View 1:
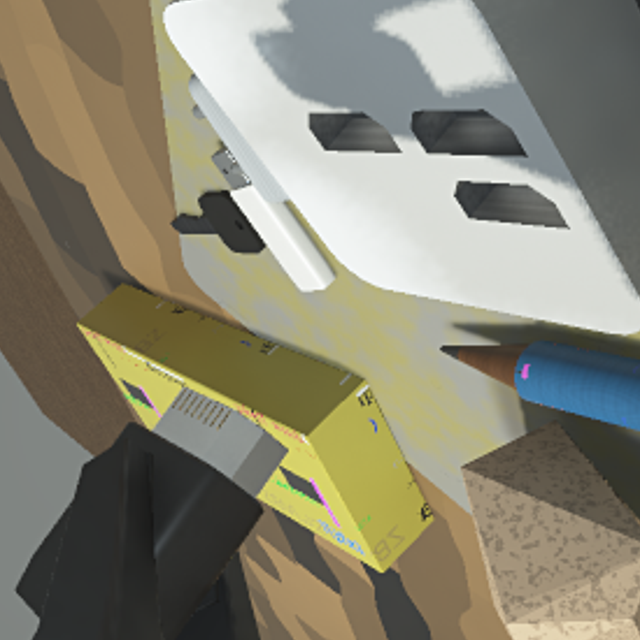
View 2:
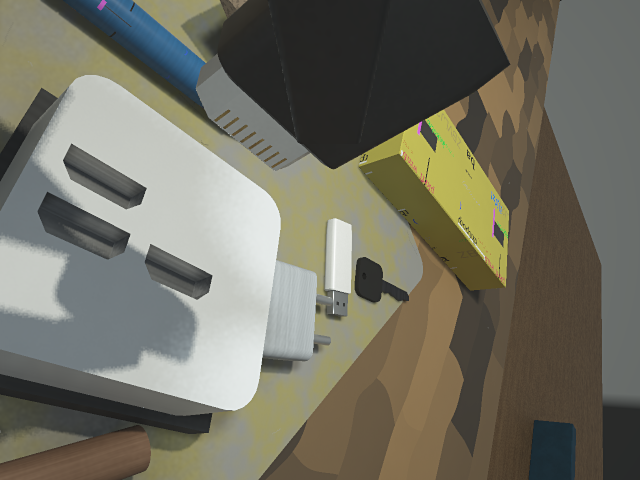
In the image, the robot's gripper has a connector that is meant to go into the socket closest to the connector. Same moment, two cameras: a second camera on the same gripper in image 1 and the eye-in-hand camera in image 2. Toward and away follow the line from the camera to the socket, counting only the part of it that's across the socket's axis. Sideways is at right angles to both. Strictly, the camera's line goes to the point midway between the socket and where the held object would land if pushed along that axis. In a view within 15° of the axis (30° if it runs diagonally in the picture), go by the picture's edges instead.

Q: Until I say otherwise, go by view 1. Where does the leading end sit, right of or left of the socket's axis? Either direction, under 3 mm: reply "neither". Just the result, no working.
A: neither

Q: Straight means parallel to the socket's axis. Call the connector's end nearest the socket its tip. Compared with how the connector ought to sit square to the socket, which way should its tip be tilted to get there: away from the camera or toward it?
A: Away from the camera

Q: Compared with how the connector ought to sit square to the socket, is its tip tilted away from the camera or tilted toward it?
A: Toward it

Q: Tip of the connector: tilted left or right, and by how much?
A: Left by 4.0°

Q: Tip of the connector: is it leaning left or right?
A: Left.

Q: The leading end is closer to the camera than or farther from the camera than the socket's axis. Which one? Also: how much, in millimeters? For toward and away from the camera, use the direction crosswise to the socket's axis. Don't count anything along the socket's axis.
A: Farther, 0.1 mm

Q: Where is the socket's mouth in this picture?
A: (461, 133)

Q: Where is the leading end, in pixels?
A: (229, 413)

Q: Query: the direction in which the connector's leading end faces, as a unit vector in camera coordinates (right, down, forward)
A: [0.58, -0.81, 0.09]

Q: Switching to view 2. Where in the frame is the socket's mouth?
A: (84, 229)

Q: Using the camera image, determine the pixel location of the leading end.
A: (245, 128)

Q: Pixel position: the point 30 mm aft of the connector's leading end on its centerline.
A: (389, 27)

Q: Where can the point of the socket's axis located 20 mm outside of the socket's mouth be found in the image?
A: (125, 203)

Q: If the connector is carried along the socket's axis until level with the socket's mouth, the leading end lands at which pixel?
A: (85, 230)

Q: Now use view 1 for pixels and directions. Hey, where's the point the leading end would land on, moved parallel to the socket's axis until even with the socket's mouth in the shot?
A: (460, 133)

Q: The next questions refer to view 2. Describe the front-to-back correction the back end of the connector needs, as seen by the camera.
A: Leaning toward the camera

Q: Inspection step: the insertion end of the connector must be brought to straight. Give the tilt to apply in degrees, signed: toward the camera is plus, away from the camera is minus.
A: -5.4°
